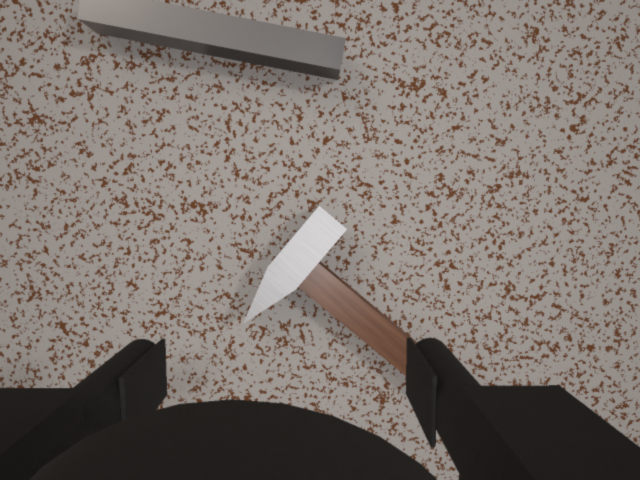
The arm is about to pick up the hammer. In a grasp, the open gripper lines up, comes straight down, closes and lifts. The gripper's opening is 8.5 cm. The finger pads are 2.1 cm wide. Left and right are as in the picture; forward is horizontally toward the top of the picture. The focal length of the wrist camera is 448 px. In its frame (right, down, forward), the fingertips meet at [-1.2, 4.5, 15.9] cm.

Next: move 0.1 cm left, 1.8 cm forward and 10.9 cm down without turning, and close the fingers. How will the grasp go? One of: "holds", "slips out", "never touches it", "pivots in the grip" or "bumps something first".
never touches it

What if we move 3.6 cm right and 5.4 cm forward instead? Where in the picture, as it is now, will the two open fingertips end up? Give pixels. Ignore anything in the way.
[267, 214] and [513, 214]

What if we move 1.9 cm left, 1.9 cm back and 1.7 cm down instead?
[135, 398] and [350, 397]

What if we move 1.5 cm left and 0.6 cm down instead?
[130, 360] and [361, 359]

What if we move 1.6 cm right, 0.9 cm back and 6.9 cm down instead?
[243, 332] and [409, 331]

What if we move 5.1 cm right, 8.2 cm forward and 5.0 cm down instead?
[310, 147] and [498, 147]

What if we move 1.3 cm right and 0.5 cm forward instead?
[203, 353] and [443, 352]

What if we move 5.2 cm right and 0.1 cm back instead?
[312, 369] and [550, 368]

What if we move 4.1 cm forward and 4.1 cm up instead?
[107, 272] and [441, 271]
